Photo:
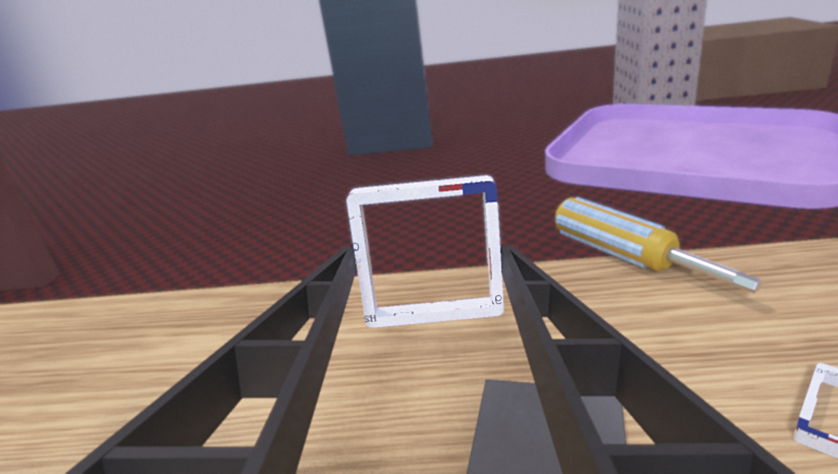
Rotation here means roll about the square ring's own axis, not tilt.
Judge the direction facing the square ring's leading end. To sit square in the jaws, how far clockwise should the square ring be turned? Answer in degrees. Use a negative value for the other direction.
-5.5
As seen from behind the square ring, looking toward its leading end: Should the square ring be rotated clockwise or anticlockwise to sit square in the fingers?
Clockwise
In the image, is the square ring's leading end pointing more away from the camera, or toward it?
Away
